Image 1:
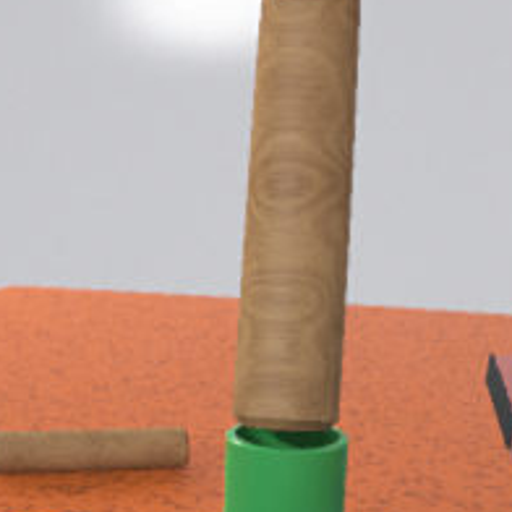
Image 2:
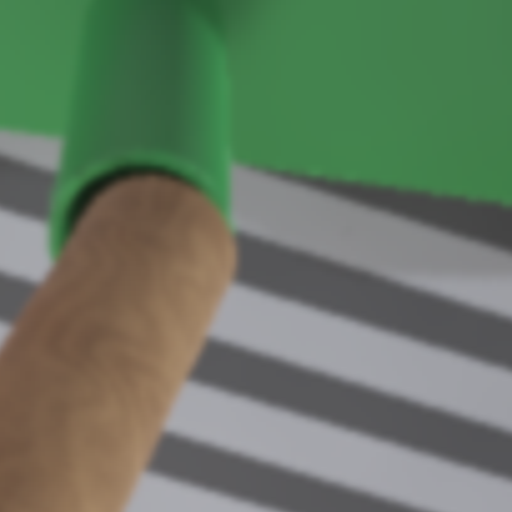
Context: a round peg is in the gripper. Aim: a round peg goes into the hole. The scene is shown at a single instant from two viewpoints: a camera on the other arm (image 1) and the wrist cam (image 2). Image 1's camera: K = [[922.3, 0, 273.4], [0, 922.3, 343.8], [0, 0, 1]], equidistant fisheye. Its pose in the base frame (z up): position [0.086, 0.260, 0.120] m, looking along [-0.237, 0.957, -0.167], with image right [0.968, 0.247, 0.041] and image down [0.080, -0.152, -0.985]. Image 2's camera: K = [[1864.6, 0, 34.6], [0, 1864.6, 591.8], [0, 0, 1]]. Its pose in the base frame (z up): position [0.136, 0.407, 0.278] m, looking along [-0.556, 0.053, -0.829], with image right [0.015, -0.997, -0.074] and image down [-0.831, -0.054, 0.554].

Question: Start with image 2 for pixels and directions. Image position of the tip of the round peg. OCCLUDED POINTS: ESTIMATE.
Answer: (160, 246)
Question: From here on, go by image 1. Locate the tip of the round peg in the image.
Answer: (285, 428)
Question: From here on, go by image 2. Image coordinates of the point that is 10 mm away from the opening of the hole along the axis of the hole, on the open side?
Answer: (136, 276)
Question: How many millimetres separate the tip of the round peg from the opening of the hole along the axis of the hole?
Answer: 1.6 mm
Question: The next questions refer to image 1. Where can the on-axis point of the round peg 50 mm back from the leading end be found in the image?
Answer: (302, 136)
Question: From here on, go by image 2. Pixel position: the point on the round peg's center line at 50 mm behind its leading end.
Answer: (36, 469)
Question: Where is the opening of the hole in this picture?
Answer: (139, 239)
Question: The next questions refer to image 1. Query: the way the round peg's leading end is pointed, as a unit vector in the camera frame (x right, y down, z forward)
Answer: [-0.06, 1.00, -0.04]
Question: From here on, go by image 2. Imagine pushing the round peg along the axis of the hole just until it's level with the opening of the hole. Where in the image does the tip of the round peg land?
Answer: (160, 240)
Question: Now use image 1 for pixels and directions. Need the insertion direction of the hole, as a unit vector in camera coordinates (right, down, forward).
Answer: [-0.04, 0.99, 0.17]
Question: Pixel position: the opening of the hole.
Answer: (287, 434)
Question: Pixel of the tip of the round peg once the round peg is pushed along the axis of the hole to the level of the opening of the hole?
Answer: (284, 437)
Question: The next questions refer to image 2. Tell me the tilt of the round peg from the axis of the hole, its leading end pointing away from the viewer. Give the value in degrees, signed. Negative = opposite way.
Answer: -2
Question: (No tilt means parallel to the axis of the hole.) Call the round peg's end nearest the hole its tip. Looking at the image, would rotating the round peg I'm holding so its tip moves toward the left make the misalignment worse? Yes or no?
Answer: No
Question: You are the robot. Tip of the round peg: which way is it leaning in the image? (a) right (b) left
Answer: a
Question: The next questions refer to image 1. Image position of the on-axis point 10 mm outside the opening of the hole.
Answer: (290, 376)
